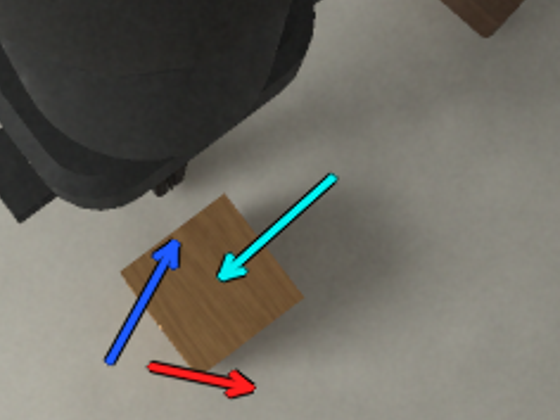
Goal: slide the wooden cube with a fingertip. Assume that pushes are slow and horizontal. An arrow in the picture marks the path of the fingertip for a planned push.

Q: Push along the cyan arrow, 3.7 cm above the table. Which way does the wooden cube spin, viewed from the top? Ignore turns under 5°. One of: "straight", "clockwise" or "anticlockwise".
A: straight
